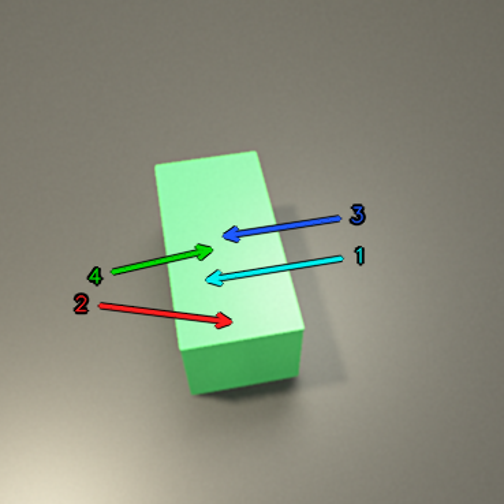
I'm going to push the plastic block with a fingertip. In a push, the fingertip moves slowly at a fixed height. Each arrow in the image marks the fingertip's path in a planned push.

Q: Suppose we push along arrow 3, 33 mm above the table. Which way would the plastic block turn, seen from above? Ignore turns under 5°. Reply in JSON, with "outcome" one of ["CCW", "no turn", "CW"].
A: {"outcome": "CCW"}
